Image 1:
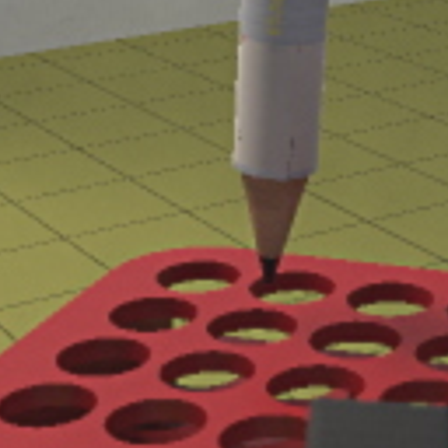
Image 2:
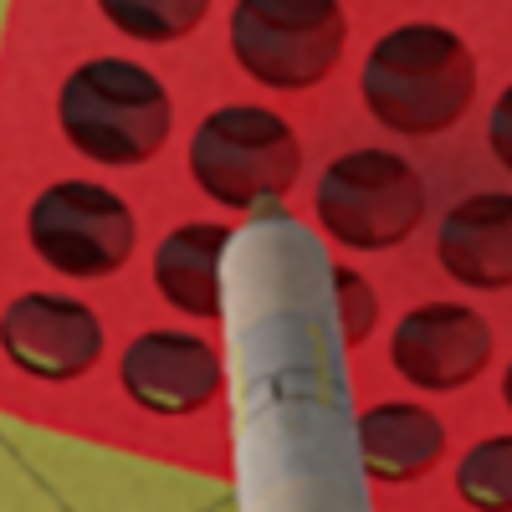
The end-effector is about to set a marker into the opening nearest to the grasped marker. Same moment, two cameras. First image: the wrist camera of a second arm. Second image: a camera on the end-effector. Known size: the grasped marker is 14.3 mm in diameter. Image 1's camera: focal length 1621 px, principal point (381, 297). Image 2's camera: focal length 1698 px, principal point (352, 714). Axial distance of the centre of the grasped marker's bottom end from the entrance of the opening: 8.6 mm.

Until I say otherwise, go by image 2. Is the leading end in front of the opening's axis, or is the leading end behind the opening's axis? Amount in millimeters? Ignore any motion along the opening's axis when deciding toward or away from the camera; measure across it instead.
0 mm

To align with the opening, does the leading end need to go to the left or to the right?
Left

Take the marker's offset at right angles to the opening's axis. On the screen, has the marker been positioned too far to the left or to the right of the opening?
It has been positioned too far to the right.

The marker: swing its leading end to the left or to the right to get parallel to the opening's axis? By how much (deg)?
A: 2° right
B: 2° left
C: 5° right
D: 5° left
C

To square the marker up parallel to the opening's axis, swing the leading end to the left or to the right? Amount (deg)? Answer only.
5° right
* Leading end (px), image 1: (268, 282)
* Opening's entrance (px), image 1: (252, 326)
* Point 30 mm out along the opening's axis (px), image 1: (244, 164)
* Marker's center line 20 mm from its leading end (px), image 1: (274, 173)
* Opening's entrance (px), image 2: (245, 158)
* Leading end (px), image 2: (265, 190)
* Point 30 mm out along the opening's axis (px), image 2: (235, 263)
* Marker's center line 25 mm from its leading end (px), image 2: (276, 282)
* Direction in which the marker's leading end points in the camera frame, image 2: [-0.10, -0.70, 0.71]
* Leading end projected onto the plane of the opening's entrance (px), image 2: (267, 161)
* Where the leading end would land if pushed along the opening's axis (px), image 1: (270, 327)
